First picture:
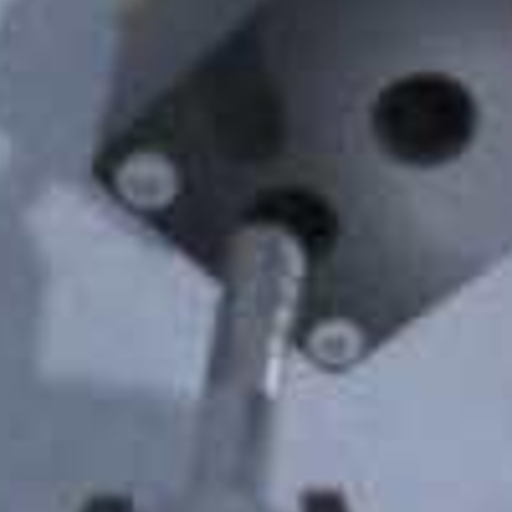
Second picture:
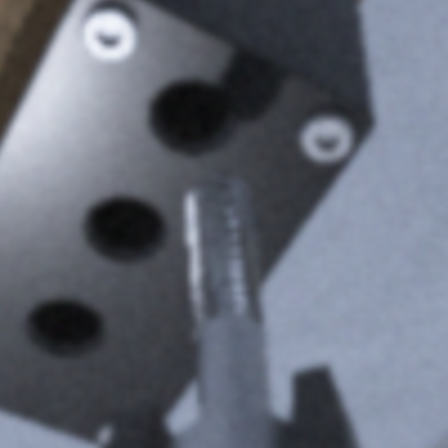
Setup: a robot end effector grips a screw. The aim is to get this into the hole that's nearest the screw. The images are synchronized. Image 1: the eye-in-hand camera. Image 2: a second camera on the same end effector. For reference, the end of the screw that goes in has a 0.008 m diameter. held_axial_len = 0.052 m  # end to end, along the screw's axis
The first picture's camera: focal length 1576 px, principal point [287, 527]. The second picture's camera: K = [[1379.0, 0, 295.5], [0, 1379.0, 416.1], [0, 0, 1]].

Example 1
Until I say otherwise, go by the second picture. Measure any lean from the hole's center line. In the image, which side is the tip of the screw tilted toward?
Left

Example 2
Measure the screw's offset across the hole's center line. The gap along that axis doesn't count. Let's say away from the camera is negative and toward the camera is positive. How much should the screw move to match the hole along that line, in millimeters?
+3.8 mm

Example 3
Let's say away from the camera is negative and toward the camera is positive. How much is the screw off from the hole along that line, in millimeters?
-3.8 mm

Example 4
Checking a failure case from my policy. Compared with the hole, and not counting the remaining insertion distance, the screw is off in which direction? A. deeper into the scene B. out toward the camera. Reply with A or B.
A

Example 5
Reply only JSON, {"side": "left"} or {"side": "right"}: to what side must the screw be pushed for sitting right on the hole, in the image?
{"side": "left"}
